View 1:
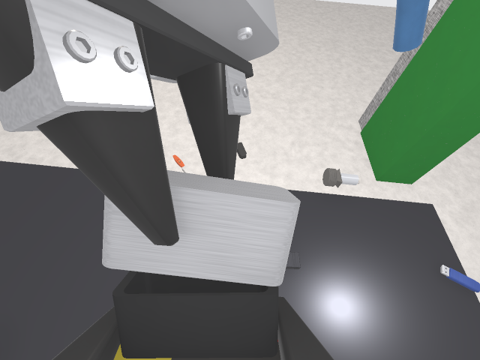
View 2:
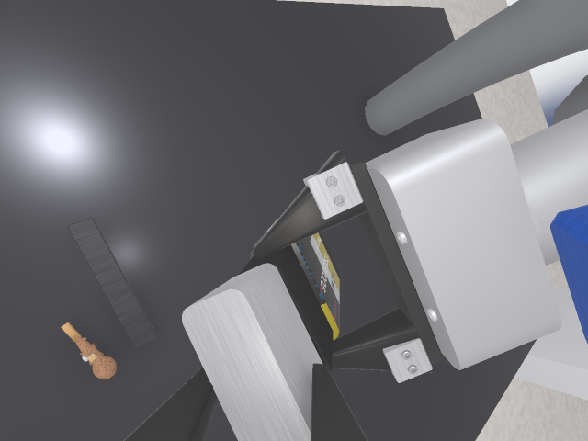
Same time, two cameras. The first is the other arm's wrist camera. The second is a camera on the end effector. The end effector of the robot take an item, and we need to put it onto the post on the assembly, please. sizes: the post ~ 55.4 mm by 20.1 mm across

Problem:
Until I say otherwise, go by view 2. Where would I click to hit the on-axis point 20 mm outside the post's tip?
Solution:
(272, 365)
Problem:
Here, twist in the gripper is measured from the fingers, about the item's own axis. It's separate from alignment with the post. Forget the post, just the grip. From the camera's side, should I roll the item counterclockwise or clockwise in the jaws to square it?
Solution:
clockwise
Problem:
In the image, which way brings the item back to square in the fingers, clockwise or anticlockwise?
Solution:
clockwise
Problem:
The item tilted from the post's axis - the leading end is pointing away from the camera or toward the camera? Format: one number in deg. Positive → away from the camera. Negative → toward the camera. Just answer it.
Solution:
7.7
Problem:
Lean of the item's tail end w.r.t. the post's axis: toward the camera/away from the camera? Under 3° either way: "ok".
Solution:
toward
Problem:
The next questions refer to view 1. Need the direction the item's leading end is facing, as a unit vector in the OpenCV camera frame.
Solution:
[-0.16, 0.97, 0.19]
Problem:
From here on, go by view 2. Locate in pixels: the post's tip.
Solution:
(284, 327)
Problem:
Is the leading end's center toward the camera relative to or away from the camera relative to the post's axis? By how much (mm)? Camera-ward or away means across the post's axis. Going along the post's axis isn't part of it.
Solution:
0 mm
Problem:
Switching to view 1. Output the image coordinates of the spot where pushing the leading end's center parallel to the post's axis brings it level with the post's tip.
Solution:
(199, 276)
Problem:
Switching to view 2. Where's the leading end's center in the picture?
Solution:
(280, 339)
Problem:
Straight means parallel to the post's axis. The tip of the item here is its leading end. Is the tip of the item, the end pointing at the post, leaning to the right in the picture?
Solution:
Yes
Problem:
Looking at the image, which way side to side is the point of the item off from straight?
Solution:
Right
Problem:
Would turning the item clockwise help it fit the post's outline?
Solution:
Yes.
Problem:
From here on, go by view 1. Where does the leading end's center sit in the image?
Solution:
(198, 258)
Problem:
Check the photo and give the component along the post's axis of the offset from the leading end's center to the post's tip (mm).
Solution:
7
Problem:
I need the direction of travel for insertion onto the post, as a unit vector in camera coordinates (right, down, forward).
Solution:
[0.02, 0.98, 0.20]
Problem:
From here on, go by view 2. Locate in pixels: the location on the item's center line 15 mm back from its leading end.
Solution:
(267, 363)
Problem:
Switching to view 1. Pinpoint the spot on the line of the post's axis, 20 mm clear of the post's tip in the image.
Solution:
(196, 224)
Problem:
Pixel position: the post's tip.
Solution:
(199, 276)
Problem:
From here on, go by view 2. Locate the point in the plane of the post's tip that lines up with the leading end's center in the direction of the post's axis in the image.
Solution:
(284, 326)
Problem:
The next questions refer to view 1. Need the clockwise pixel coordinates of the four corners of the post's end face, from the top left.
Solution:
(137, 261), (271, 259), (280, 294), (108, 296)
